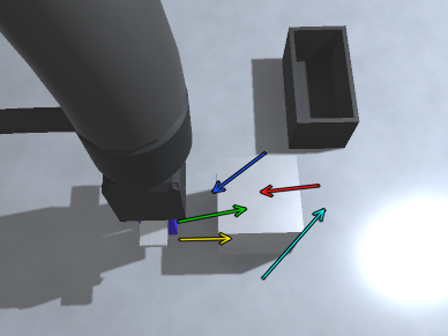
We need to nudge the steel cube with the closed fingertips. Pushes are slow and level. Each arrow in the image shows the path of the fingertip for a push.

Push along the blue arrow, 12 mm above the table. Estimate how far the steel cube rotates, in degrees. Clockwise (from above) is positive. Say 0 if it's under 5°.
-22
